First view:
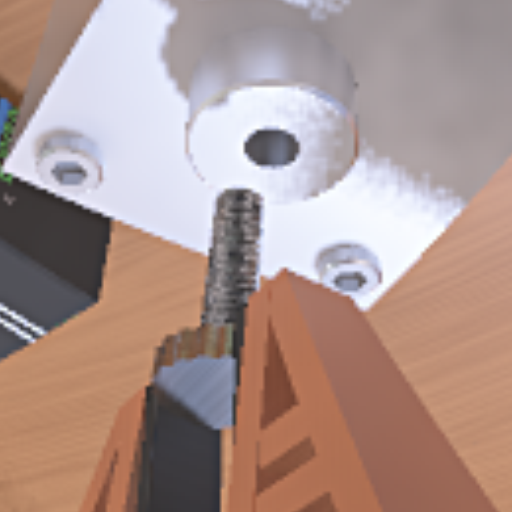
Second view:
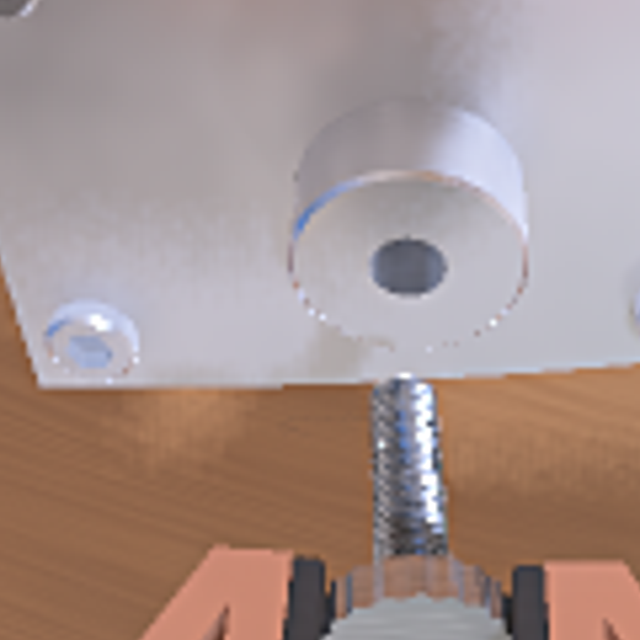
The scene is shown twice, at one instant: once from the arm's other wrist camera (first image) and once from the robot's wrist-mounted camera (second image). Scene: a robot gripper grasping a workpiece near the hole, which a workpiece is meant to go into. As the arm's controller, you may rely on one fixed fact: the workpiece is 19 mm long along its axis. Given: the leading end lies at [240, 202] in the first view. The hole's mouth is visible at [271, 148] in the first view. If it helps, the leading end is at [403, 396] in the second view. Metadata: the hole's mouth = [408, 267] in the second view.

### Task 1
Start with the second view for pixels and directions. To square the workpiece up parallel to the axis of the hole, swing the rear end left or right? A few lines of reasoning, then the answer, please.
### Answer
Leading end at [403, 396]
10 mm back along its center line: [410, 524]
If it were straight, that would be at [401, 522]
The difference has a component of 8.9 px right
At about 18.71 px/mm, that's 8.9 / 18.71 = 0.5 mm
Its rear end leans asin(0.5 / 10) = 3° that way, so its leading end points left
So: left
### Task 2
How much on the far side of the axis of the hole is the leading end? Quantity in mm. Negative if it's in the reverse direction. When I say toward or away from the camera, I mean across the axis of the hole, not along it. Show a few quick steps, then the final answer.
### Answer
The second view: leading end at [403, 396], hole at [408, 267]
The first view: leading end at [240, 202], hole at [271, 148]
Let g be the gap along the axis, d the offset away from the second view's camera, and s the offset to the right in the second view
s ≈ -0.1 mm
In the second view it looks 7.8 mm out along the axis: 0.65 g + 0.76 d = 7.8
In the first view it looks 4.5 mm out along the axis: 0.68 g - 0.42 d + 0.61 s = 4.5
Solving: g = 8.5 mm, d = 3.0 mm
So: 3.0
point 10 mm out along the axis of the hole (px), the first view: [270, 231]
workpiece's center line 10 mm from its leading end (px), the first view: [230, 299]
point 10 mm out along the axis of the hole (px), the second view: [406, 378]
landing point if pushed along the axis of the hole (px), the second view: [405, 302]
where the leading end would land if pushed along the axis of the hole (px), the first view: [243, 132]
